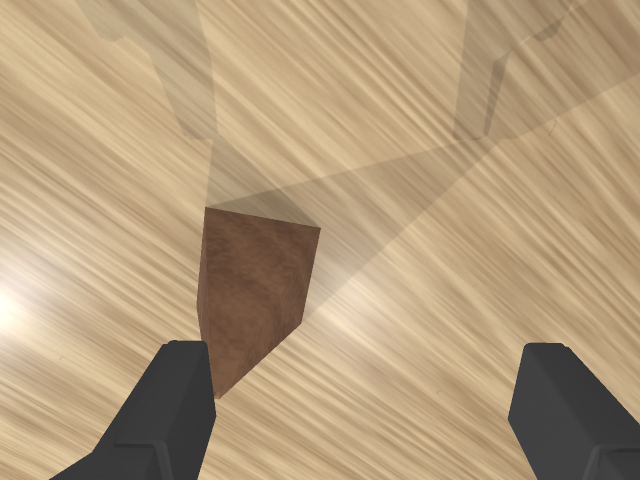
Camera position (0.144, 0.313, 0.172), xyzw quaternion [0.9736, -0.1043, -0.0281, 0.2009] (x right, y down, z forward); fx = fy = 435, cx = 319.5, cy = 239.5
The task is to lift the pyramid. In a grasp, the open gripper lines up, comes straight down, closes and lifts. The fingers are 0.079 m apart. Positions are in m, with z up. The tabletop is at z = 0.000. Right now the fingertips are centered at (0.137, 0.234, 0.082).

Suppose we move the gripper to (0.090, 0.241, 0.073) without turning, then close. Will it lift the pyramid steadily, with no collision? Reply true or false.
true
